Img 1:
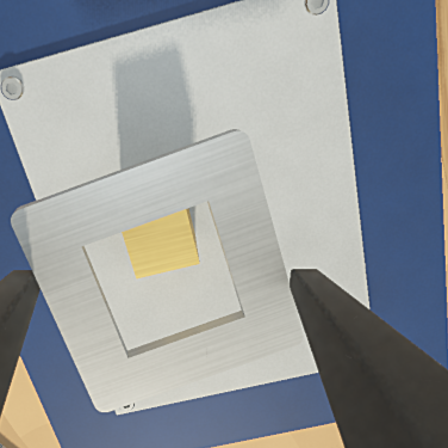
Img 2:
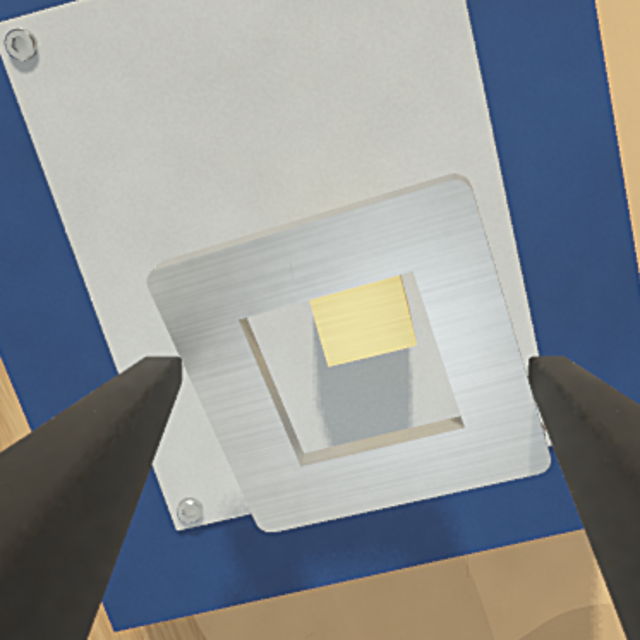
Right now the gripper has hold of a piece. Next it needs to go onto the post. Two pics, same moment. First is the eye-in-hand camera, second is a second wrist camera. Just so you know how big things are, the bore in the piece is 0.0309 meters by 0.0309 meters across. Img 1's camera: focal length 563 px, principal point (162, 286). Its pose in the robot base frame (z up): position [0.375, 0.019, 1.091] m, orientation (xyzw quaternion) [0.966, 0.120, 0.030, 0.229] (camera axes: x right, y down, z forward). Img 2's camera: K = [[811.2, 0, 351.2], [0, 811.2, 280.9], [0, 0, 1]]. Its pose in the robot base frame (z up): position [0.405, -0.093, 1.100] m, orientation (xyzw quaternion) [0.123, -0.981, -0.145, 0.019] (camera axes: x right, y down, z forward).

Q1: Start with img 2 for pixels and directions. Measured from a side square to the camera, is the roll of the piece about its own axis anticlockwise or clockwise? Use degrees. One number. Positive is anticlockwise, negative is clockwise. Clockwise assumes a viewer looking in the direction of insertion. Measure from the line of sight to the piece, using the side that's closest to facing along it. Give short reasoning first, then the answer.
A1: Across its leading end, its midline runs from (211, 400) to (511, 322)
Square to the camera, that would run from (199, 335) to (512, 390)
So it's rolled about 27° anticlockwise
Answer: 27

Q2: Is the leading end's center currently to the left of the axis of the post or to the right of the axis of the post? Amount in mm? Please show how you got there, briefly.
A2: Leading end at (355, 363), post at (361, 314)
Gap along the axis ≈ 24.4 mm
Pushed straight on, it lands at (354, 317)
Its miss has a component of 6.5 px to the left
Scale that way ≈ 4.86 px/mm
Offset = 6.5 / 4.86 = 1.3 mm
Answer: Left, 1.3 mm

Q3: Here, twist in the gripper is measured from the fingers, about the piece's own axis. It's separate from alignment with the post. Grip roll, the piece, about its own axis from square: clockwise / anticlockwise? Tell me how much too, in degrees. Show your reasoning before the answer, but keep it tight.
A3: Across its leading end, its midline runs from (211, 400) to (511, 322)
Square in the fingers, that would run from (199, 356) to (516, 369)
So it's rolled about 19° anticlockwise
Answer: Anticlockwise, 19°

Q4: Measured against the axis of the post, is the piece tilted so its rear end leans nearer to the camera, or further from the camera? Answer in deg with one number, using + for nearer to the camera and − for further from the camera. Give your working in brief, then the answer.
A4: Leading end at (355, 363)
10 mm back along its center line: (350, 391)
If it were straight, that would be at (355, 386)
The difference has a component of 5.5 px further from the camera
At about 5.55 px/mm, that's 5.5 / 5.55 = 1.0 mm
Its rear end leans asin(1.0 / 10) = 6° that way, so its leading end points nearer to the camera
Answer: -6

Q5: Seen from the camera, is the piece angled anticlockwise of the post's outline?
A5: Yes

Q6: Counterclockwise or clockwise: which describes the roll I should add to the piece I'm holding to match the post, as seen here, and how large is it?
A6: Clockwise, 4°.

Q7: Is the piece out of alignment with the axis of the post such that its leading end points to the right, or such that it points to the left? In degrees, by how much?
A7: Right, 5°

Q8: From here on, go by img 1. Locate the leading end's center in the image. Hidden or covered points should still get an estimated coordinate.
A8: (164, 277)

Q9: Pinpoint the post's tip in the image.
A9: (159, 241)

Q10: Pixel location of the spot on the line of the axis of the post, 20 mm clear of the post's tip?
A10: (159, 271)

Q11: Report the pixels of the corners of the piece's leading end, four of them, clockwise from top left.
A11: (9, 210), (242, 125), (300, 335), (99, 406)

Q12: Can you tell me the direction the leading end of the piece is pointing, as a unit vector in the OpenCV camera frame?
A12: [-0.09, -0.35, 0.93]

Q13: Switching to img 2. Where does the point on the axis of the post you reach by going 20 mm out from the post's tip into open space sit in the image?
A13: (362, 350)

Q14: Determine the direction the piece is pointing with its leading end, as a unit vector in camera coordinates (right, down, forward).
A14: [0.09, -0.38, 0.92]

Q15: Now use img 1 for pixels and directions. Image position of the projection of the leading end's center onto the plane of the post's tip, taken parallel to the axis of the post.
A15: (164, 239)

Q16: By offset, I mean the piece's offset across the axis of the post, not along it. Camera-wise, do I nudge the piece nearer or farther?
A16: farther

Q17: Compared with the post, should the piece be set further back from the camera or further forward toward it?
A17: Further back
